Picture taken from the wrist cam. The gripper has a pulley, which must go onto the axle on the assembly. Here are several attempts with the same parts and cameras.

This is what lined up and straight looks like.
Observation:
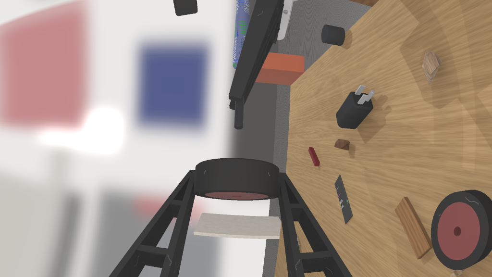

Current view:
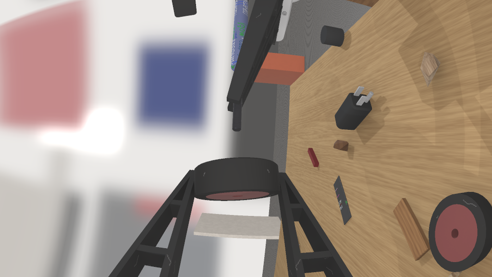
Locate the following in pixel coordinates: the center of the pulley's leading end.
(236, 168)
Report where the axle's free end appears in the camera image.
(236, 130)
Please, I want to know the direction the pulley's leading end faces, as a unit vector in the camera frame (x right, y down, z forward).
[-0.06, -0.92, 0.38]

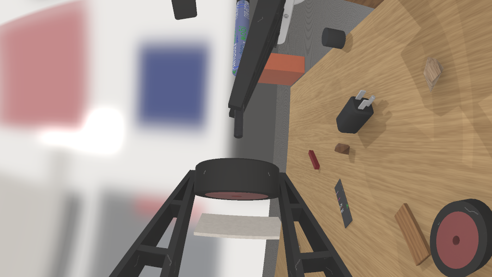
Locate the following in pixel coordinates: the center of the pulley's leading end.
(237, 169)
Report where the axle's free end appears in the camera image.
(238, 137)
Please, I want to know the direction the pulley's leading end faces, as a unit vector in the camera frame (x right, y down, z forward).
[0.03, -0.93, 0.37]

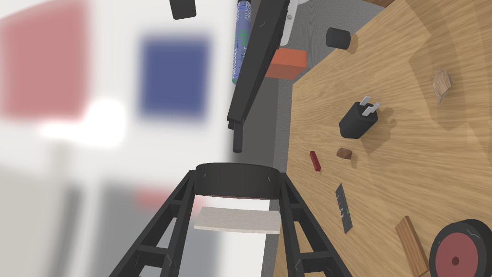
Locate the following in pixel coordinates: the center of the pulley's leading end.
(237, 170)
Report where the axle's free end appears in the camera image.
(237, 152)
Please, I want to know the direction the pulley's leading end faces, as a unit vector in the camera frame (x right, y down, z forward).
[0.06, -0.95, 0.29]

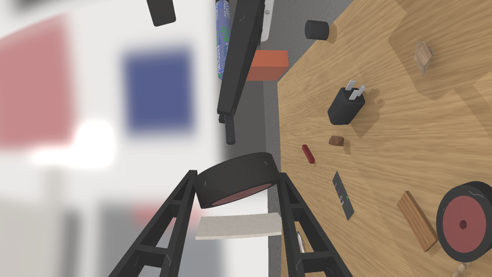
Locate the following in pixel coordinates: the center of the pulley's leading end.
(232, 169)
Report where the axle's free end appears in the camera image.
(231, 143)
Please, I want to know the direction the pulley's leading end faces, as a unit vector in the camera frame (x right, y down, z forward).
[-0.33, -0.88, 0.34]

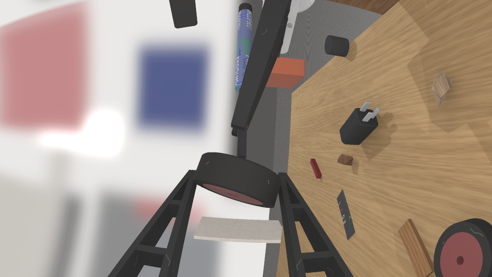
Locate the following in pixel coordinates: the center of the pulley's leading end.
(241, 169)
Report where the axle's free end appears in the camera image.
(241, 158)
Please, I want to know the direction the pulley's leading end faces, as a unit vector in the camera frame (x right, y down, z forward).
[0.30, -0.88, 0.36]

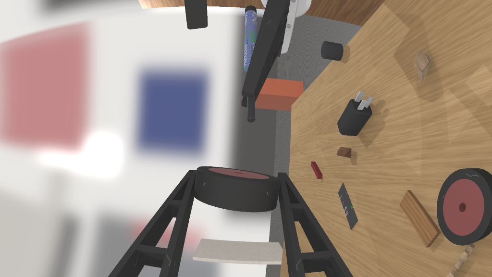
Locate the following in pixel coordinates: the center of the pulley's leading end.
(238, 173)
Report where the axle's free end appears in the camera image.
(251, 120)
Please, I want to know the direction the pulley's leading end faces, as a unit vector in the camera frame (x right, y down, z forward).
[0.15, -0.99, 0.06]
